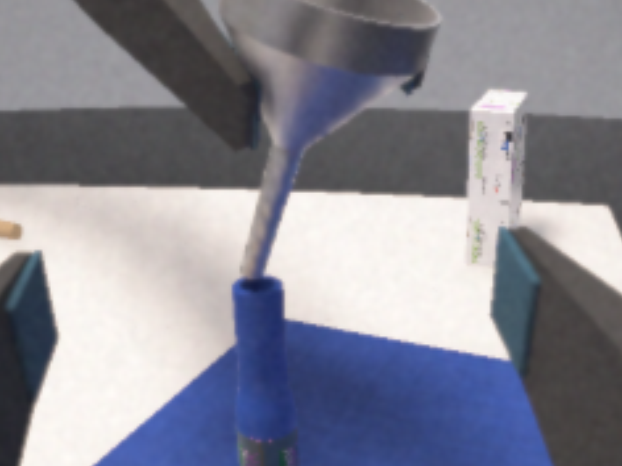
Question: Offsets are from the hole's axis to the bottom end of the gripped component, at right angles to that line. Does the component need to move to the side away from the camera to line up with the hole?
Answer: Yes
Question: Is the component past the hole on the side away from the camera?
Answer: No
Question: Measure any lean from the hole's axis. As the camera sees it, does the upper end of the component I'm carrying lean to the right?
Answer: Yes
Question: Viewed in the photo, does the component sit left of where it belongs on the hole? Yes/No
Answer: Yes
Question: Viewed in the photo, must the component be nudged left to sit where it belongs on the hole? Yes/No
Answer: No
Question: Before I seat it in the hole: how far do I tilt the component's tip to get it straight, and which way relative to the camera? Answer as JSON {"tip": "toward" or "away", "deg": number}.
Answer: {"tip": "toward", "deg": 12}
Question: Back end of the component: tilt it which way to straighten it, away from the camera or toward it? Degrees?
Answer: Away from the camera, 12°
